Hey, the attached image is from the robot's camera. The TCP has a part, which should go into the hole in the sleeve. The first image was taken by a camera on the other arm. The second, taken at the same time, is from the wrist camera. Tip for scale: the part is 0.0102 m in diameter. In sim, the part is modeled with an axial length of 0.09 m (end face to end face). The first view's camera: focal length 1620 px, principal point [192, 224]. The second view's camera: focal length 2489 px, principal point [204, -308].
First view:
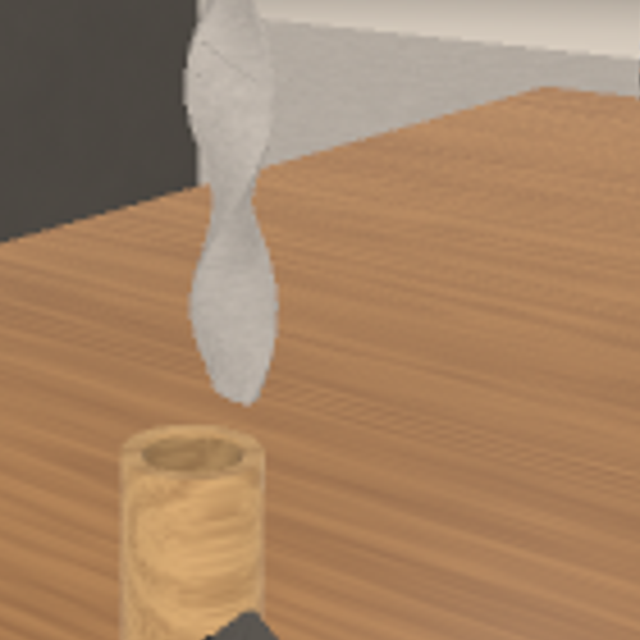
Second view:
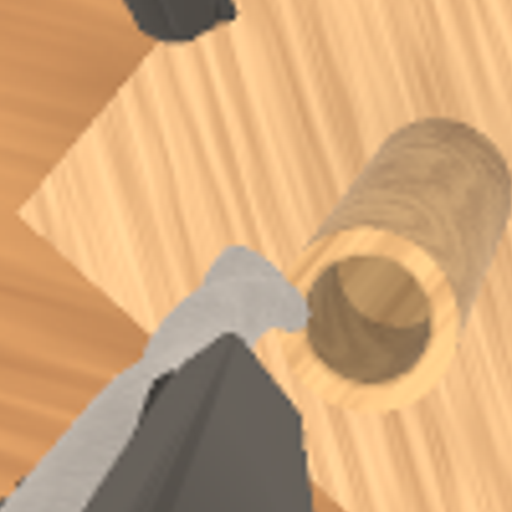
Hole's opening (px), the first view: [192, 451]
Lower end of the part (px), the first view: [235, 388]
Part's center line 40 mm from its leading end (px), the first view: [229, 46]
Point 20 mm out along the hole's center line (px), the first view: [193, 296]
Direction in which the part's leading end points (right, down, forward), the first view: [0.02, 0.96, 0.26]
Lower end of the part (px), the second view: [263, 288]
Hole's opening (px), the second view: [366, 320]
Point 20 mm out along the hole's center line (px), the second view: [334, 376]
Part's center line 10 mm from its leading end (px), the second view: [245, 313]
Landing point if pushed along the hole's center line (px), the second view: [284, 260]
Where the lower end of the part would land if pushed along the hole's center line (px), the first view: [233, 479]
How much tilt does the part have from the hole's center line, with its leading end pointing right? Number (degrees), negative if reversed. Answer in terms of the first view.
2
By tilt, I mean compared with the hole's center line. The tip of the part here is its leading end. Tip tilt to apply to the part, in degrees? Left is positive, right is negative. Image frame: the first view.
+2°
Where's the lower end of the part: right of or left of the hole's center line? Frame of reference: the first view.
Right
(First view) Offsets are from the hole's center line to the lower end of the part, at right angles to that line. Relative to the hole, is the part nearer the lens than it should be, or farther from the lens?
Nearer
